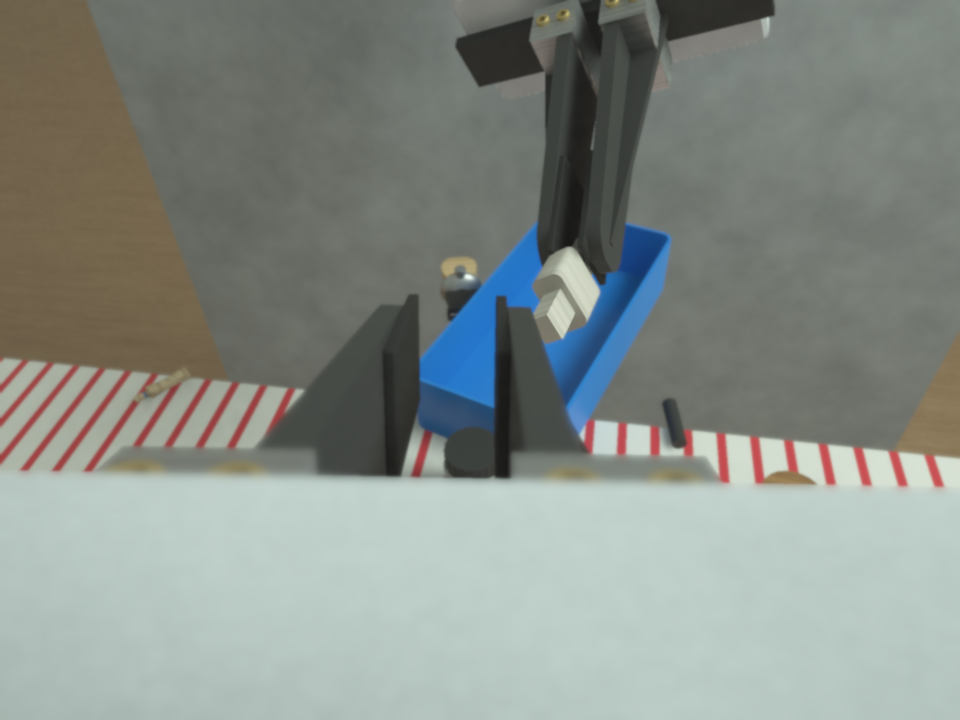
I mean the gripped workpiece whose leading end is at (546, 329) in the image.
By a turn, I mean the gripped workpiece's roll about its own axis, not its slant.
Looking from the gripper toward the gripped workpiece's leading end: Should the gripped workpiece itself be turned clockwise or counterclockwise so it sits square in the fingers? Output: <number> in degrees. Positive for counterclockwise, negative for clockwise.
16

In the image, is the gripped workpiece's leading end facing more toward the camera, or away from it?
toward

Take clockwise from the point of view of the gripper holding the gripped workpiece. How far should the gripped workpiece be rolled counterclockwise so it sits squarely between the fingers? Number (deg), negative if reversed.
16
